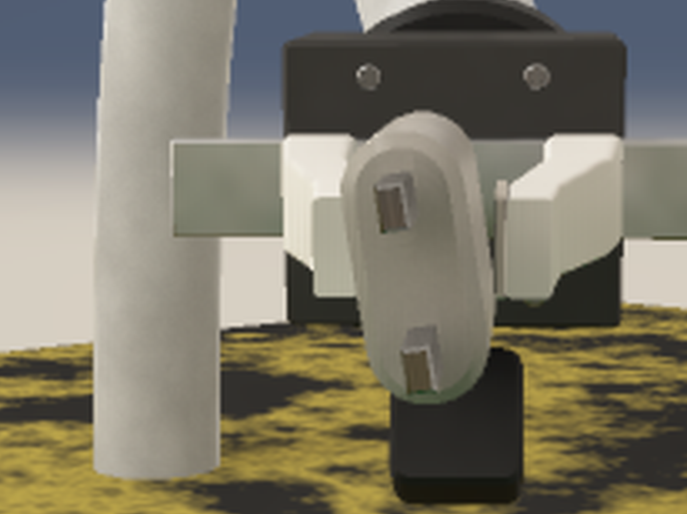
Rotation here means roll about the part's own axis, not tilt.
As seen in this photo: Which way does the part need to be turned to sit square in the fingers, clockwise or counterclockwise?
Clockwise

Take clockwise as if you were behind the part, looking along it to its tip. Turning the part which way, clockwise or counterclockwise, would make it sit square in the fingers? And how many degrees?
Counterclockwise, 9°

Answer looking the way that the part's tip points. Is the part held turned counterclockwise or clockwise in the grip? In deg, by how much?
Clockwise, 9°

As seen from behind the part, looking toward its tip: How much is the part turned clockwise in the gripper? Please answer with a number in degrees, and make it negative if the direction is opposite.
9
